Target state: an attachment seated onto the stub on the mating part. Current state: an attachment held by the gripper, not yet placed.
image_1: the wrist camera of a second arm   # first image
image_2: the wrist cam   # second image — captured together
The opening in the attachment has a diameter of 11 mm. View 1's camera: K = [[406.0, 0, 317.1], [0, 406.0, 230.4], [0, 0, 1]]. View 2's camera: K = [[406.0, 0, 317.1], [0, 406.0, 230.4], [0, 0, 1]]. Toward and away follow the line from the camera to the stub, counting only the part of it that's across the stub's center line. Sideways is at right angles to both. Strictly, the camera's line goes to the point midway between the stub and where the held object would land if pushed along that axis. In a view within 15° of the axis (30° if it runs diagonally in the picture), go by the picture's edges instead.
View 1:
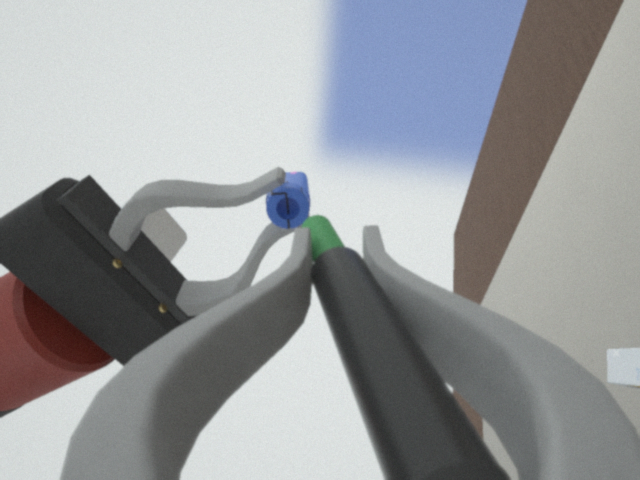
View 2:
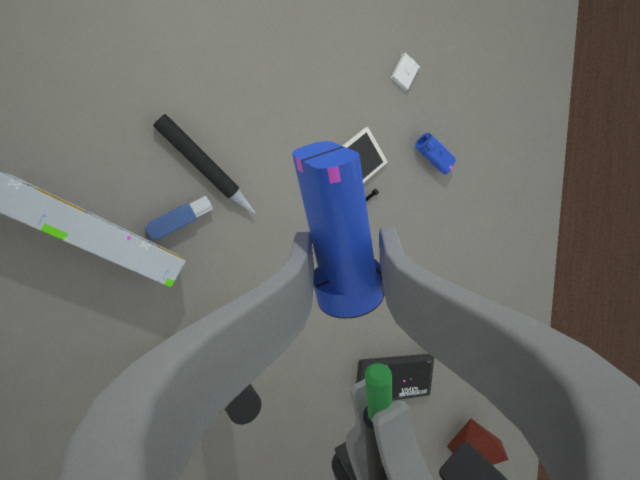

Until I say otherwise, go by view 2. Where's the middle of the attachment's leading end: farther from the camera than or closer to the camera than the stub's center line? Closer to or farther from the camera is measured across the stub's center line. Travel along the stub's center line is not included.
closer
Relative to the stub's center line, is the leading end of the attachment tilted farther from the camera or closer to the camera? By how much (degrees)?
closer, 6.5 degrees
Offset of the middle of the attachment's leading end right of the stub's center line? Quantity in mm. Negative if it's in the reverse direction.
-7.4
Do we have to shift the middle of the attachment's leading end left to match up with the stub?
no
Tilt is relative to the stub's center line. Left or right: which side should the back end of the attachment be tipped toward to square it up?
Right
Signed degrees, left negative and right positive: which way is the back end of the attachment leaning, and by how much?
-4.4°
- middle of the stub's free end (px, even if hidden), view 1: [315, 227]
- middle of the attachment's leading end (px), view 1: [287, 208]
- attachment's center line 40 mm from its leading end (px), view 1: [288, 184]
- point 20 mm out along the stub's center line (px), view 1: [305, 207]
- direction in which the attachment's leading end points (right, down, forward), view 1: [0.06, 0.38, -0.92]
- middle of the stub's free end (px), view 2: [378, 371]
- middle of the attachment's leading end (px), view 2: [350, 296]
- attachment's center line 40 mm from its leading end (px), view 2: [327, 173]
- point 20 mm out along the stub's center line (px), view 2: [376, 338]
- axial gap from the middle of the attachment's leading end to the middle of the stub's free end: 50.4 mm
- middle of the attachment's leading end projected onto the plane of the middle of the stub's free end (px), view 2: [359, 392]
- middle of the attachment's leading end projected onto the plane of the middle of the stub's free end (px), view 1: [306, 256]
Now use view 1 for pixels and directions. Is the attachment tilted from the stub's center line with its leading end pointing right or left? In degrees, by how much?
left, 7.2 degrees
